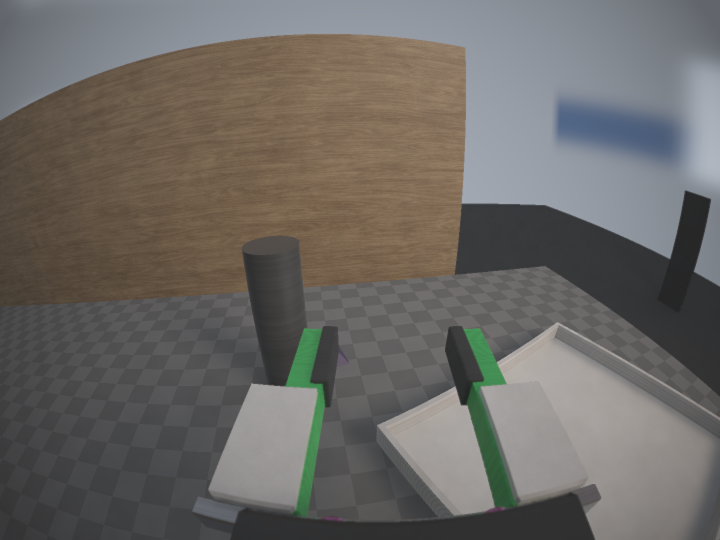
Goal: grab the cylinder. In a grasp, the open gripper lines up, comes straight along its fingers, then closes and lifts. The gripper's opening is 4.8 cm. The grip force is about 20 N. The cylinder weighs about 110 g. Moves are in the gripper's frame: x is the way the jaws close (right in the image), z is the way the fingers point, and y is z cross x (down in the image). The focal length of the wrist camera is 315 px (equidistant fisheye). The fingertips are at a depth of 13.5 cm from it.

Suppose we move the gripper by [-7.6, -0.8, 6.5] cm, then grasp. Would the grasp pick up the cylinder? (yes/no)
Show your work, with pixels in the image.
Open fingertips: [233, 264] and [303, 265]
Their height above the table: 10.3 cm
Way in: clear.
The fingers overlap it by 1.5 cm from their tips.
Width at the pads: 3.5 cm
Once gripped, the pads press on it about 15° from head-on.
Weight: about 110 g
Center of mass: [280, 322]
The pads can hold that.
Answer: yes

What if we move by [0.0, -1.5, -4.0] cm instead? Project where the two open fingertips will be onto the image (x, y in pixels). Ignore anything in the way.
[324, 373] and [476, 371]

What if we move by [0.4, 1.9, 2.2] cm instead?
[351, 343] and [440, 343]

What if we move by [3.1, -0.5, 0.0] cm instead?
[409, 330] and [511, 327]

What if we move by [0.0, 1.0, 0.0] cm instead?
[339, 356] and [443, 356]
